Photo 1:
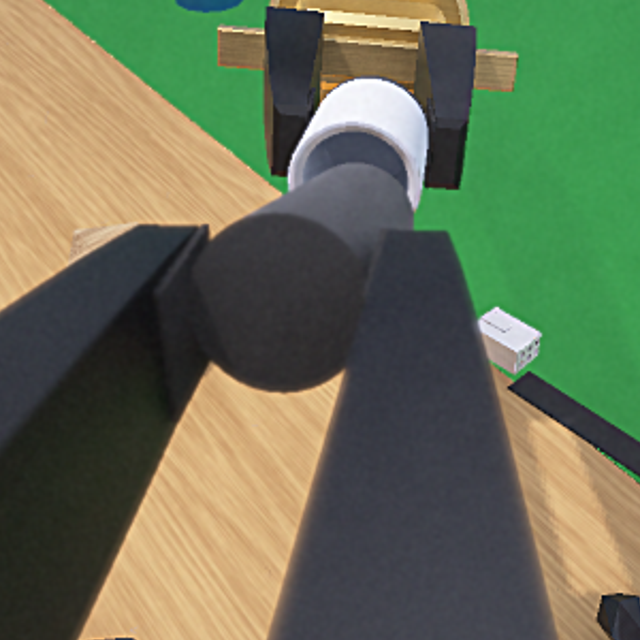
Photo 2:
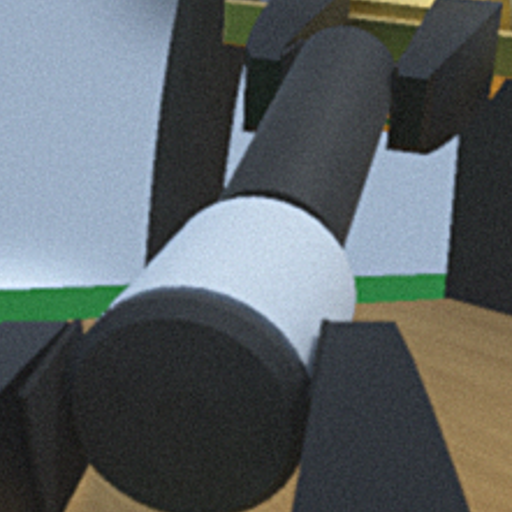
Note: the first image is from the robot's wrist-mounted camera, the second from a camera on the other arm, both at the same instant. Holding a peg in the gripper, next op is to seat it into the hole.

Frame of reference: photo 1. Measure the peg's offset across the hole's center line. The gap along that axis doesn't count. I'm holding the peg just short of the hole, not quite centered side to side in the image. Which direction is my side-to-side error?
Rightward.
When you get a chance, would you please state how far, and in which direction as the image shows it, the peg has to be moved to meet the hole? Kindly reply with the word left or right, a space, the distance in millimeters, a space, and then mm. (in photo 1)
left 2.3 mm
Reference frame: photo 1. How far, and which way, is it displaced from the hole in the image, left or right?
2.3 mm right
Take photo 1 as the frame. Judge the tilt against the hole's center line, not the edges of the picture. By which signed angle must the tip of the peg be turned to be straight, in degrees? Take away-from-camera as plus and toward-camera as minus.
-13°
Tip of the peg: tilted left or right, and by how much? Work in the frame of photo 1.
Right by 5°
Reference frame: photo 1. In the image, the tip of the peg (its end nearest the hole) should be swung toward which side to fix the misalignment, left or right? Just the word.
left
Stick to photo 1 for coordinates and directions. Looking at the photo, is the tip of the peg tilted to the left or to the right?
To the right.
